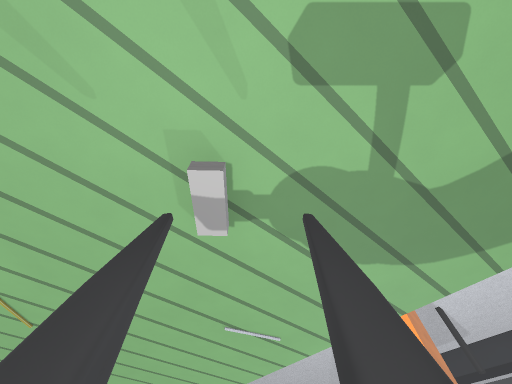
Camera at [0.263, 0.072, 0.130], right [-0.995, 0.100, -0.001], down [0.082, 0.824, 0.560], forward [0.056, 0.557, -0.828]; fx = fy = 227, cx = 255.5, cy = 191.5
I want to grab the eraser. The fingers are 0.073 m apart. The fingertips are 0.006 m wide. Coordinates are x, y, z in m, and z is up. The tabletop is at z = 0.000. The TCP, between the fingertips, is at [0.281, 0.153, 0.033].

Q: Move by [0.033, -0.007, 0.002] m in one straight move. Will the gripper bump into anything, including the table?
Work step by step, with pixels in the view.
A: Path of the gripper's tip: [237, 216] to [175, 214]
Height above the table: 0.033 m to 0.035 m
Nothing is in the way.
Answer: No

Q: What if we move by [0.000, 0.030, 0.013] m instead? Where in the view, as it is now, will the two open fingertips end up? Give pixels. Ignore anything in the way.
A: [181, 269] and [305, 270]

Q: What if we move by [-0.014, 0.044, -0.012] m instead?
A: [216, 251] and [319, 251]
